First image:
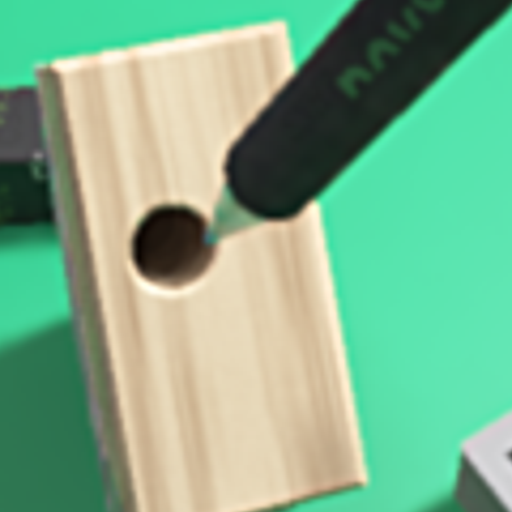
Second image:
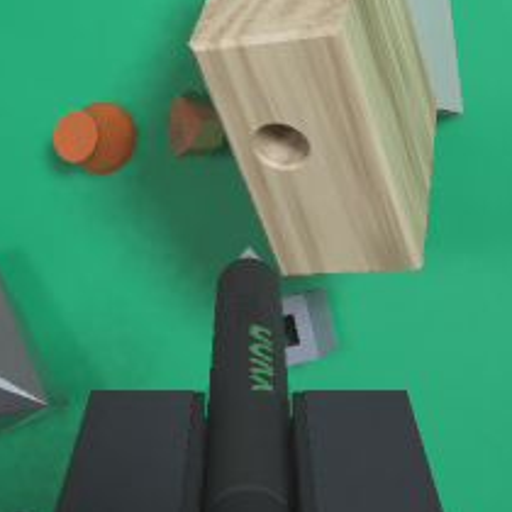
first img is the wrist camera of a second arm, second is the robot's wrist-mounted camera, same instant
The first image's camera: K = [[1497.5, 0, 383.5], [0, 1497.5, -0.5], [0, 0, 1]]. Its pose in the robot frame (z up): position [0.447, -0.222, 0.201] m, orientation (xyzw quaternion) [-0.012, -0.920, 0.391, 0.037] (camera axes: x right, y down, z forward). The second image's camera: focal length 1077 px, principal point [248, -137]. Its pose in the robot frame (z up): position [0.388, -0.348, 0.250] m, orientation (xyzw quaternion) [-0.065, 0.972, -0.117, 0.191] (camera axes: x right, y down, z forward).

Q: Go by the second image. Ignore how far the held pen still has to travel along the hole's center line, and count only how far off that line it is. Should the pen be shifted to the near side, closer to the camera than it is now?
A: No
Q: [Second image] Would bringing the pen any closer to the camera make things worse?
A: Yes
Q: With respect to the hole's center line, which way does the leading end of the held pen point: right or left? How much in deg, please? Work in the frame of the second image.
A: 5 deg left
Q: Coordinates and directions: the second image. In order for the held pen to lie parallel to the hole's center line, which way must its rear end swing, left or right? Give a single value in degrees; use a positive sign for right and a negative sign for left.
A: -5
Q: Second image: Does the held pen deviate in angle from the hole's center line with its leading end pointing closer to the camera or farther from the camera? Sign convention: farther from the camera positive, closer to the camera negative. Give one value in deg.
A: 31
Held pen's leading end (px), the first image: [208, 240]
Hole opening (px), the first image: [172, 248]
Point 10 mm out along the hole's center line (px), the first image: [182, 257]
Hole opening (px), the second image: [280, 146]
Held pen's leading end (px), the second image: [248, 250]
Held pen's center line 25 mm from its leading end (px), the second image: [248, 312]
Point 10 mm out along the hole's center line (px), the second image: [270, 184]
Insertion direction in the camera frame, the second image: [0.21, -0.47, 0.85]
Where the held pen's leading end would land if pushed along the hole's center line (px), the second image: [280, 131]
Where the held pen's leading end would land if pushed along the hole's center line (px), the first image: [176, 218]
